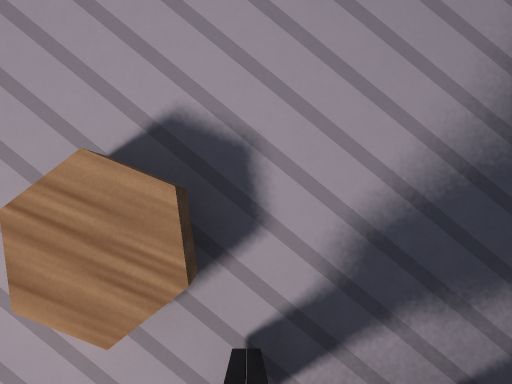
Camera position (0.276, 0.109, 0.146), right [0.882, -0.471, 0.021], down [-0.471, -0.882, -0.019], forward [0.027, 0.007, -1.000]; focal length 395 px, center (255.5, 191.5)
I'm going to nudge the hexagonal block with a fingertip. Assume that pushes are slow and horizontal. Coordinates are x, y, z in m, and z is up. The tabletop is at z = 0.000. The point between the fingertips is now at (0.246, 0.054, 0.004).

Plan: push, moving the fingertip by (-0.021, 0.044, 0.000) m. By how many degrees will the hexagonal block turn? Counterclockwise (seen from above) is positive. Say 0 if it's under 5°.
-10
